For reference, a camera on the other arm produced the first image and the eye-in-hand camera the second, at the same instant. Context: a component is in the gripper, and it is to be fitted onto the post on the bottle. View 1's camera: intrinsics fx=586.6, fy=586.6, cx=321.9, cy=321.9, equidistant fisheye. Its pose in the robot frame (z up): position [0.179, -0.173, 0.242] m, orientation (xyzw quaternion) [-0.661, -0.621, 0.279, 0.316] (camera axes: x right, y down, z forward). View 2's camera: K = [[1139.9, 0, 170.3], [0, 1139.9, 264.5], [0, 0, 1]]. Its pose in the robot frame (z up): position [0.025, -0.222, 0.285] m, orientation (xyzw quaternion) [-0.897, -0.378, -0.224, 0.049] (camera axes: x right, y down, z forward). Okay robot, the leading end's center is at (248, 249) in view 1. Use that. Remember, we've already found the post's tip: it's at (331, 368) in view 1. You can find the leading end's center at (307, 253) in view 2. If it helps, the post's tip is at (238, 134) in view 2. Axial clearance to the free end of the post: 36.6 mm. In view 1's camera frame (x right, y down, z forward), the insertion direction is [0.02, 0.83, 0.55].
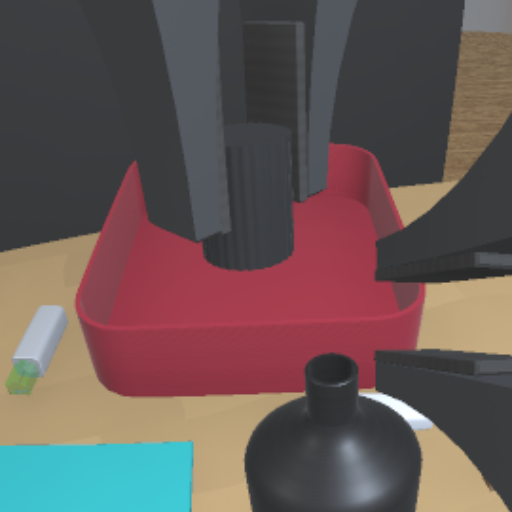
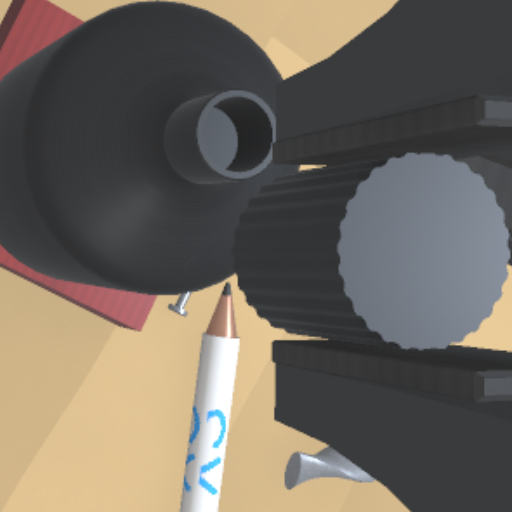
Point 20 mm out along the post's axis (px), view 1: (330, 298)
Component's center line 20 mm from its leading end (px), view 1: (242, 154)
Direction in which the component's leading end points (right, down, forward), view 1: [0.01, 0.84, 0.54]
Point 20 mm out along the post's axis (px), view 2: (300, 121)
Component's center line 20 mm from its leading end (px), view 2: (403, 251)
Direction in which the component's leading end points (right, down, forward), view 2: [-0.34, 0.00, 0.94]
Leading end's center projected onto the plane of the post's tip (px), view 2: (190, 248)
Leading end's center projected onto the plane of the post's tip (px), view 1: (263, 390)
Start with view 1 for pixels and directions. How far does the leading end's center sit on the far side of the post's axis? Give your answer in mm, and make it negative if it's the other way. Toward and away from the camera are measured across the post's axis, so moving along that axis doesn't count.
-7
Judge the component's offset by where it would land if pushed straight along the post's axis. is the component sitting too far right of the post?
no
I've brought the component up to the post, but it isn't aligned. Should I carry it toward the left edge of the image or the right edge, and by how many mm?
The right edge, 17 mm
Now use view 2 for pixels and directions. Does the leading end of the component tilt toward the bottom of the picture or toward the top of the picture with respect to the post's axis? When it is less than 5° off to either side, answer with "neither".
neither
